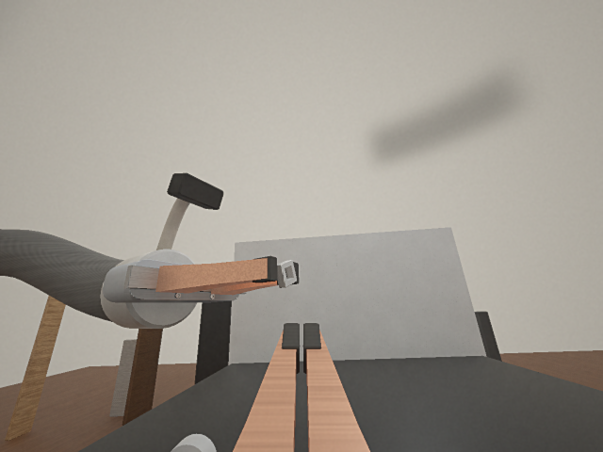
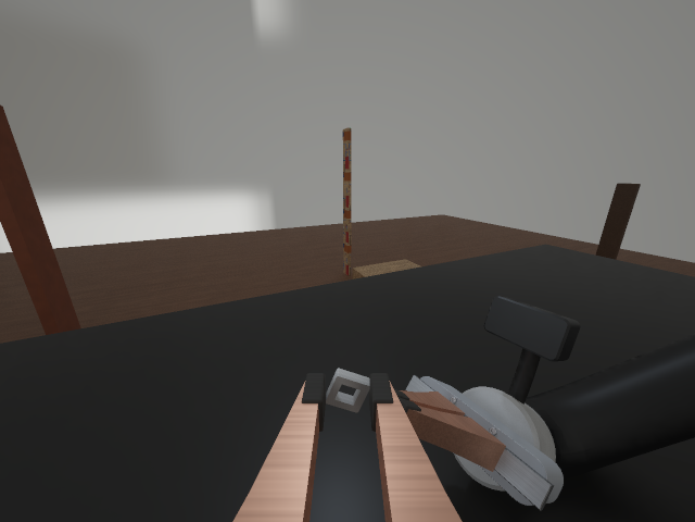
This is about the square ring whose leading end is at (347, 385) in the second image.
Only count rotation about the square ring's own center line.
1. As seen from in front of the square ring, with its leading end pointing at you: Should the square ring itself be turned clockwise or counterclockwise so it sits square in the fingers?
clockwise

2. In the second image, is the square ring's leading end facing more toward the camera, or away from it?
away

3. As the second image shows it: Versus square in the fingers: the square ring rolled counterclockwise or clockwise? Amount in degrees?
clockwise, 21°
